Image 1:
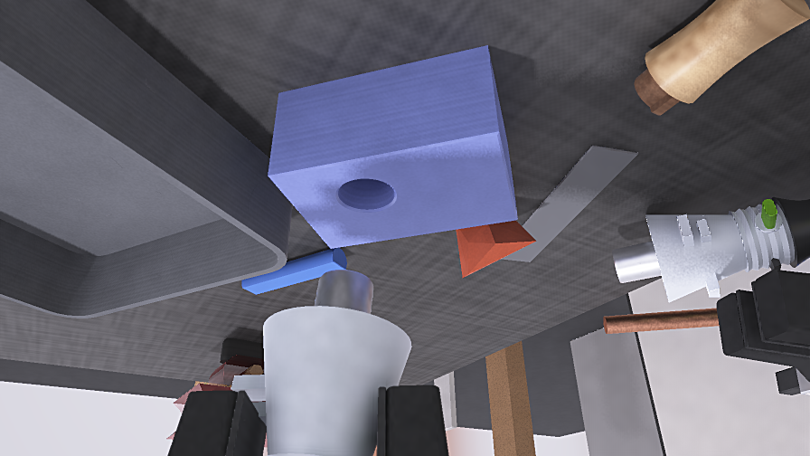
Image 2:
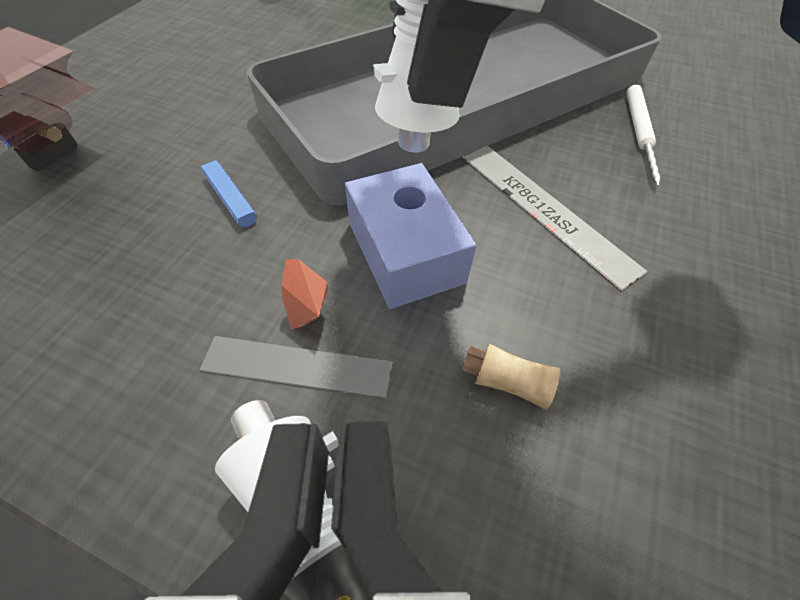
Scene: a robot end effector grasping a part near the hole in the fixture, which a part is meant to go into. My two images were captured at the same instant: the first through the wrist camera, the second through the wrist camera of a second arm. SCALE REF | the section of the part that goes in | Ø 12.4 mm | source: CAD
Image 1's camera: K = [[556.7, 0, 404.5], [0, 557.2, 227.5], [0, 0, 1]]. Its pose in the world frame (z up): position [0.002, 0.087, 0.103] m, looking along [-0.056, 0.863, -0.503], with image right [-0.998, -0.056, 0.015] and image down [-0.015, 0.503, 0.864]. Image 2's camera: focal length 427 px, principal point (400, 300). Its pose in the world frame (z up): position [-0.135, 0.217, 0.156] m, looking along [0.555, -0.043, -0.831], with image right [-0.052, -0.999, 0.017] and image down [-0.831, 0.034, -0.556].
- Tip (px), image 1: (346, 282)
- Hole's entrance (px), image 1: (366, 196)
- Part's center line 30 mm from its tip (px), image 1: (325, 418)
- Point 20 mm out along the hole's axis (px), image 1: (364, 269)
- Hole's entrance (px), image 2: (409, 196)
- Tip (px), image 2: (413, 144)
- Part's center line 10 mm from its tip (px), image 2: (416, 119)
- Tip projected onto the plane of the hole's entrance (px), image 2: (411, 190)
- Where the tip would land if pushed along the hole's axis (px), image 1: (350, 194)
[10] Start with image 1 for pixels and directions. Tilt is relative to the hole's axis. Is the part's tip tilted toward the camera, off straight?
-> No.
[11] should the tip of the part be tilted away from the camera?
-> no
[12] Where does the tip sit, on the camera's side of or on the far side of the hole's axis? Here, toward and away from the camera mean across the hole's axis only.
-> Camera's side
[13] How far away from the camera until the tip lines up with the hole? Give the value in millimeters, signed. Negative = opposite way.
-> 0.7
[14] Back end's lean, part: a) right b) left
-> b
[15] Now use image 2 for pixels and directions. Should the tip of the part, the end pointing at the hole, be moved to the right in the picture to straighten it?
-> Yes
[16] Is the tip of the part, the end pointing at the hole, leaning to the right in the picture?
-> No
